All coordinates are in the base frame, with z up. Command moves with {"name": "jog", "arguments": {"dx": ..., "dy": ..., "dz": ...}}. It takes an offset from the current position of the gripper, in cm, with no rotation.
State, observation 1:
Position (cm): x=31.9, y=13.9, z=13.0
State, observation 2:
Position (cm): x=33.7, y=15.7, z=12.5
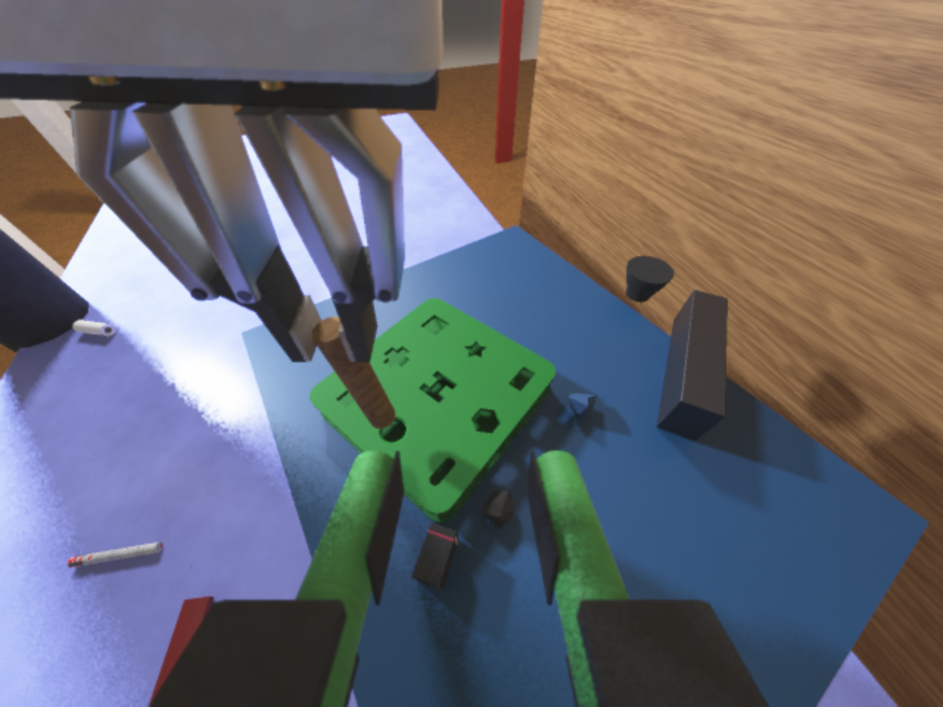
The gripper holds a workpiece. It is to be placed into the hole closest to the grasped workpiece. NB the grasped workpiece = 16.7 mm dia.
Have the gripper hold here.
{"name": "jog", "arguments": {"dx": 0.0, "dy": 0.0, "dz": 0.0}}

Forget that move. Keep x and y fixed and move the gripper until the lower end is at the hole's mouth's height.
{"name": "jog", "arguments": {"dx": 0.0, "dy": 0.0, "dz": -2.5}}
